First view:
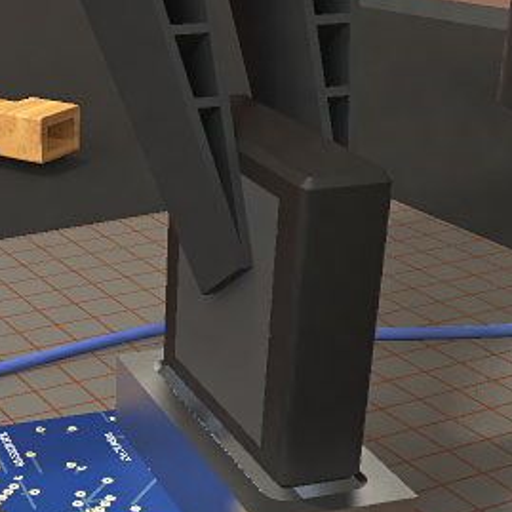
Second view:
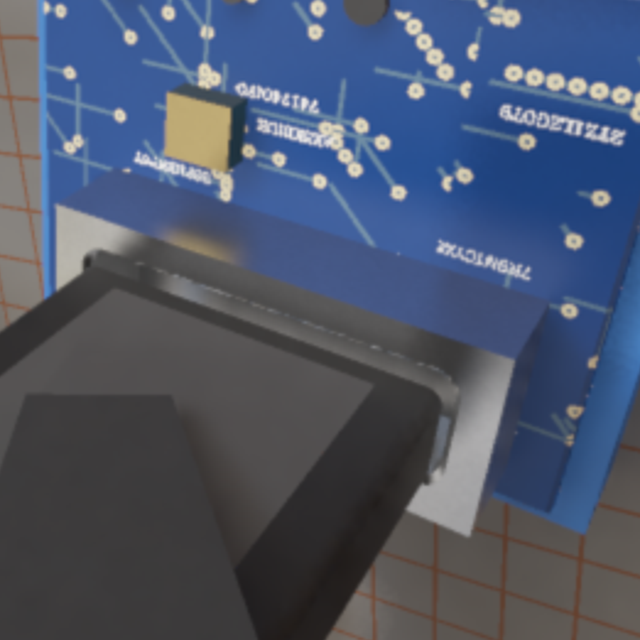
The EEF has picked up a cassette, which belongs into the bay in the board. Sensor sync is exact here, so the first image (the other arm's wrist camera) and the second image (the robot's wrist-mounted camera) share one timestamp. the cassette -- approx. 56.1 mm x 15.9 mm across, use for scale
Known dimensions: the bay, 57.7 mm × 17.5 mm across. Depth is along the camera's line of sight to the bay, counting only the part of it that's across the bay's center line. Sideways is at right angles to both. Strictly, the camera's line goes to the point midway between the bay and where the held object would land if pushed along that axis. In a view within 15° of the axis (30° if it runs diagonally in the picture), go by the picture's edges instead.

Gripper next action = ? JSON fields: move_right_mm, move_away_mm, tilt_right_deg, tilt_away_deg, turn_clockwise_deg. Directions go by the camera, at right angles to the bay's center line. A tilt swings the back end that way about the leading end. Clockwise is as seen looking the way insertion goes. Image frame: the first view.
{"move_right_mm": -0.2, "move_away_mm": -0.1, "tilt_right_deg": 0, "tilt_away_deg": 0, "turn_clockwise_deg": 0}
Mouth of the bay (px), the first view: (251, 418)
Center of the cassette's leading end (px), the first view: (252, 416)
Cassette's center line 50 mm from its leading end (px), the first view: (271, 154)
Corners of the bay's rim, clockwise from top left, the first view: (153, 362), (232, 352), (368, 484), (274, 500)
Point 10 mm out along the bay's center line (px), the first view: (254, 369)
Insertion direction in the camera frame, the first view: [0.01, 0.88, 0.47]
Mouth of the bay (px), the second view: (249, 359)
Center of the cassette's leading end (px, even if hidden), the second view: (248, 362)
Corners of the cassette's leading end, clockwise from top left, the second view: (97, 268), (436, 392), (419, 469), (96, 338)
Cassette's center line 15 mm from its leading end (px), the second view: (196, 416)
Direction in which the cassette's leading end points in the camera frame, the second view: [0.57, -0.41, 0.71]
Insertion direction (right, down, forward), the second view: [0.57, -0.41, 0.71]
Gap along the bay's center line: 0.3 mm
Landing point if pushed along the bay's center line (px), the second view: (249, 361)
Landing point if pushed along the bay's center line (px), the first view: (252, 417)
